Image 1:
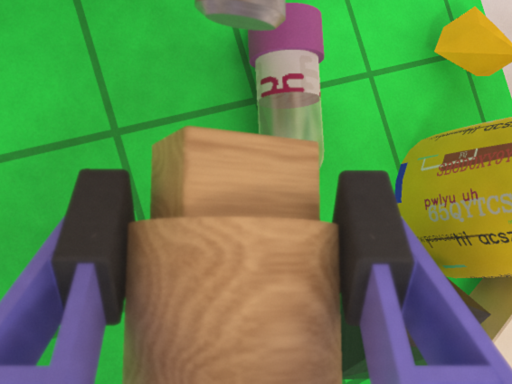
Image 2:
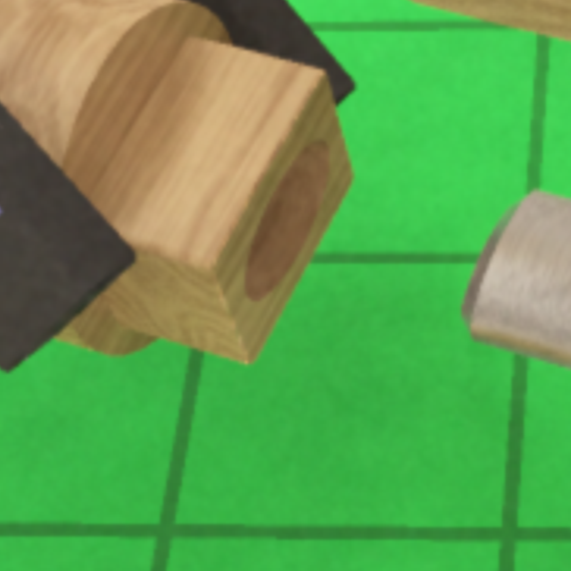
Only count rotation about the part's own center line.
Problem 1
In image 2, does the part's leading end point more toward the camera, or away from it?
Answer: toward

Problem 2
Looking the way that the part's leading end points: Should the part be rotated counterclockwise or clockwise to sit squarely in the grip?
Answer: counterclockwise
